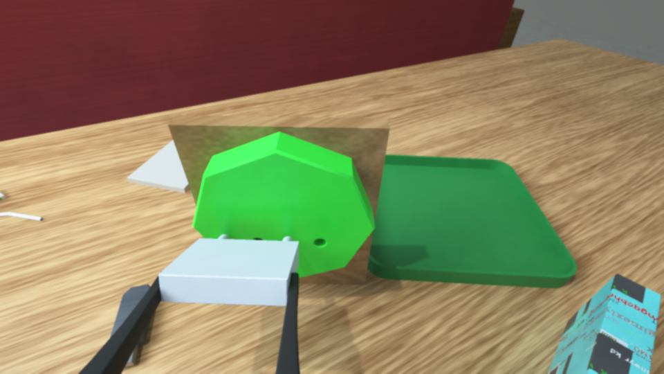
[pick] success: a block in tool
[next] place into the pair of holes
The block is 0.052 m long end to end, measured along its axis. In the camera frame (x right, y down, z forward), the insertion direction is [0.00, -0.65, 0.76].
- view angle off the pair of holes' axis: 50 degrees
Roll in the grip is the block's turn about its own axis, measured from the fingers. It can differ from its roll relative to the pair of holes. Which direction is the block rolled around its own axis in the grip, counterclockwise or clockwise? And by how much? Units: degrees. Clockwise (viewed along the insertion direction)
0 degrees
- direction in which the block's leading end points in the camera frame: [0.02, -0.22, 0.98]
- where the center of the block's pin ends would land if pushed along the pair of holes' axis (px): (257, 237)
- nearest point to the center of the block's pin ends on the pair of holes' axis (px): (288, 245)
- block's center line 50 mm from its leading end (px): (224, 288)
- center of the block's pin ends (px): (256, 240)
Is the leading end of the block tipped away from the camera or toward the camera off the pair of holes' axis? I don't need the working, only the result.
away
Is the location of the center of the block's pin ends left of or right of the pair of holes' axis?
left
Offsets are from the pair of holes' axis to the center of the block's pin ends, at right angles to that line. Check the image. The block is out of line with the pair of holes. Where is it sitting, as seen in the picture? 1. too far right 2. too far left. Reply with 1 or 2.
2
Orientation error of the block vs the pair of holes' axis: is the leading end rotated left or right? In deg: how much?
right, 7 degrees
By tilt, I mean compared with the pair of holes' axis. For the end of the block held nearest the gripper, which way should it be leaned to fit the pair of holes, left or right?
right
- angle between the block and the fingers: 19 degrees
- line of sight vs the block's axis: 26 degrees
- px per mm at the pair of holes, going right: 1.8
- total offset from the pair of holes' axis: 17.6 mm
